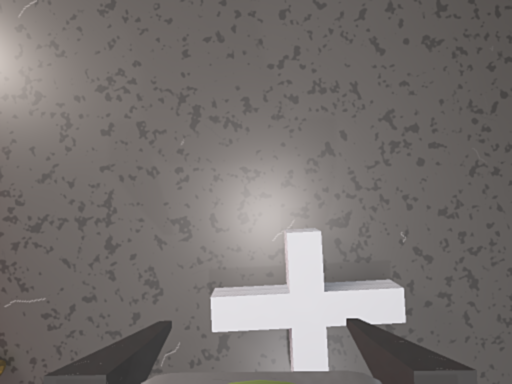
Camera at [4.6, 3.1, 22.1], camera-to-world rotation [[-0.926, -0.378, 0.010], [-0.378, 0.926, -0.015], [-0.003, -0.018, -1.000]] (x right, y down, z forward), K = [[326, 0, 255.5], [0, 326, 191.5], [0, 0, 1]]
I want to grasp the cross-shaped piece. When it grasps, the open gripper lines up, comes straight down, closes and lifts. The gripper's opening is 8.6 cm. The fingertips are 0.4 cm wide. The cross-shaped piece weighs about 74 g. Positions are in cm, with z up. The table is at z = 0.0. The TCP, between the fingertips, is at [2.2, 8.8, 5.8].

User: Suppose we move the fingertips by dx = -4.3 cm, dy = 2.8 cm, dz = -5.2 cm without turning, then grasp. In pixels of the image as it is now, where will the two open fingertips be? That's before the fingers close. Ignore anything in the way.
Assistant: [236, 358] and [369, 356]

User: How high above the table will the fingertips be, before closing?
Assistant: 0.6 cm

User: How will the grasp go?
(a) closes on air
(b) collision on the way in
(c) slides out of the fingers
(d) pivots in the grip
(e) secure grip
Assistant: e

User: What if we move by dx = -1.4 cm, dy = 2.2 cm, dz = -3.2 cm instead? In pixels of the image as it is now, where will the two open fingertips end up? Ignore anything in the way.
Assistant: [193, 346] and [338, 344]

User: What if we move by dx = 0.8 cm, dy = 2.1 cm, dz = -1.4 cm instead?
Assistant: [149, 345] and [309, 342]

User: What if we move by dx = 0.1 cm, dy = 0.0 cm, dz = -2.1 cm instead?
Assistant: [179, 308] and [333, 306]

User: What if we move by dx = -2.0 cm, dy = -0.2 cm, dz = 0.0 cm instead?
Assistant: [211, 335] and [385, 332]
